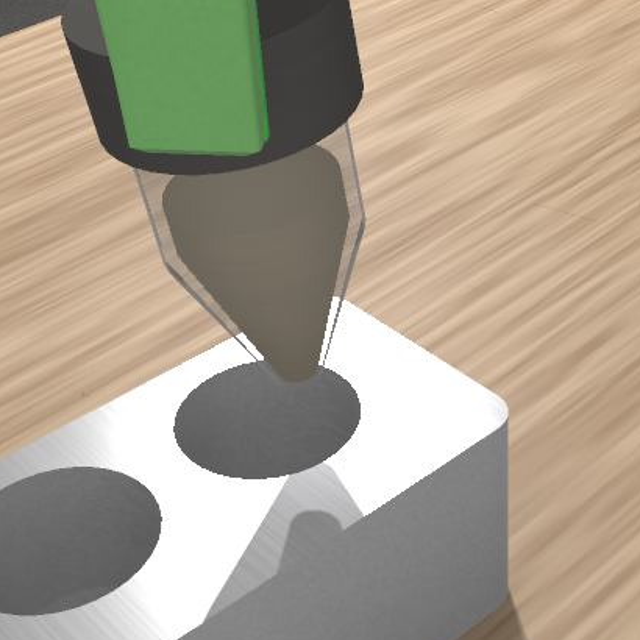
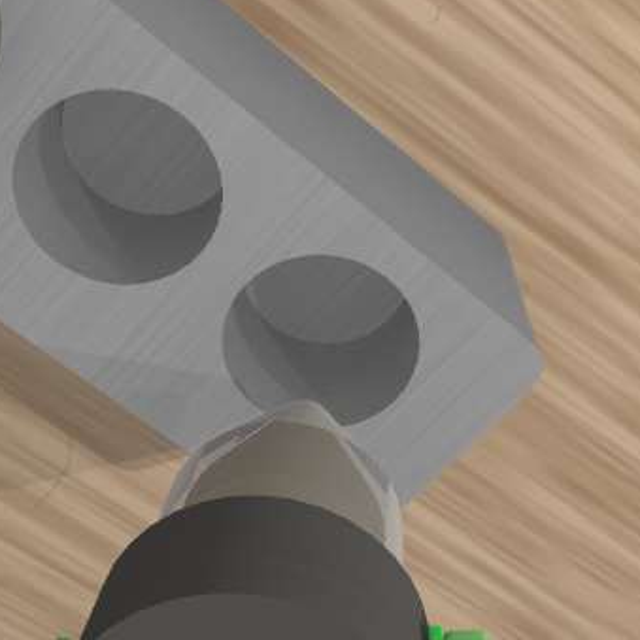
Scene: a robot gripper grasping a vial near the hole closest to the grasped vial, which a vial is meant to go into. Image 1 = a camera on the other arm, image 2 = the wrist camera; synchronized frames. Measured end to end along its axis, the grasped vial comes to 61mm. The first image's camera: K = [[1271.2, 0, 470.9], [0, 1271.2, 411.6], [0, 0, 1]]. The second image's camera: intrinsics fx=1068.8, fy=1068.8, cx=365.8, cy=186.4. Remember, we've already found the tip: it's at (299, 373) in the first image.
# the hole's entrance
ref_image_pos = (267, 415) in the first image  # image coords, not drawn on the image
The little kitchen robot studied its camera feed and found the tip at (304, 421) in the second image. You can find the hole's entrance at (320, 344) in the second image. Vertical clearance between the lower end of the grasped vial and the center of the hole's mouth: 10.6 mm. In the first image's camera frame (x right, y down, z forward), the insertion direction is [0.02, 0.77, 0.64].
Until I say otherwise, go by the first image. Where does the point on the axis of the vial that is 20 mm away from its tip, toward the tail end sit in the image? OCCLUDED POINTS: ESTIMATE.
(272, 266)
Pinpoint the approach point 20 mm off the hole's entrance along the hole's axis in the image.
(251, 313)
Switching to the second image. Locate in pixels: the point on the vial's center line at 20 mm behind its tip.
(288, 500)
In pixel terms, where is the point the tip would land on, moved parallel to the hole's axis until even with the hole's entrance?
(307, 382)
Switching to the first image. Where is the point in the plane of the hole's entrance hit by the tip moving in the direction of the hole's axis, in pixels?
(306, 426)
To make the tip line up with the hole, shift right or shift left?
left
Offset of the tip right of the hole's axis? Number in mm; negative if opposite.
5.7
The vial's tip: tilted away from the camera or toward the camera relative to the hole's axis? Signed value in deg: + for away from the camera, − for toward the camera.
1.1
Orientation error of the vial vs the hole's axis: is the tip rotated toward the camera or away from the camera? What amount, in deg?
away, 1.1°
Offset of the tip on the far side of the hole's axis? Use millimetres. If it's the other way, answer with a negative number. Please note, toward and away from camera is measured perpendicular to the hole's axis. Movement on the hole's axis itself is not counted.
-3.9
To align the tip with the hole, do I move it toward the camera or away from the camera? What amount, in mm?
away, 3.9 mm
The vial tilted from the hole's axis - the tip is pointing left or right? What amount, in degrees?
right, 5.0°
